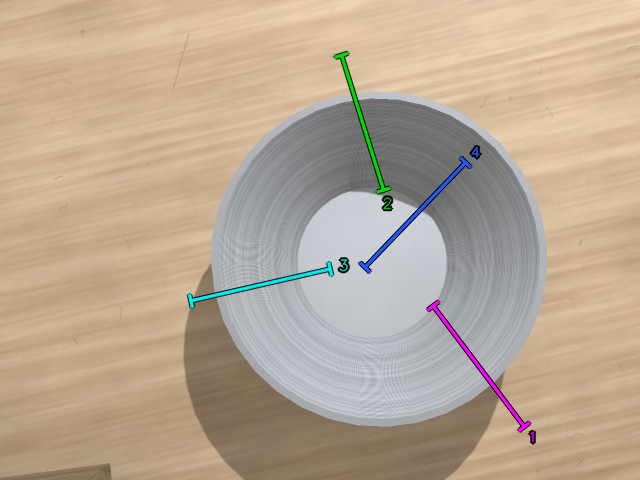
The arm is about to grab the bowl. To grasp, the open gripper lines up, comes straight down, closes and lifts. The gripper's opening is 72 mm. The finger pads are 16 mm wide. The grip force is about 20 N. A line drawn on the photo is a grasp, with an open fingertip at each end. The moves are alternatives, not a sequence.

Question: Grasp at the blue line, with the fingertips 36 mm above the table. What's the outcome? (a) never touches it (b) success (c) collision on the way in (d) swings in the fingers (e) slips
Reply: c

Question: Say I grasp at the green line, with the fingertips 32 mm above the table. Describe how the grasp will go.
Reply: It swings in the fingers, since they grip too far from its center of mass.

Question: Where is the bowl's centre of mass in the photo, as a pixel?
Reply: (374, 259)
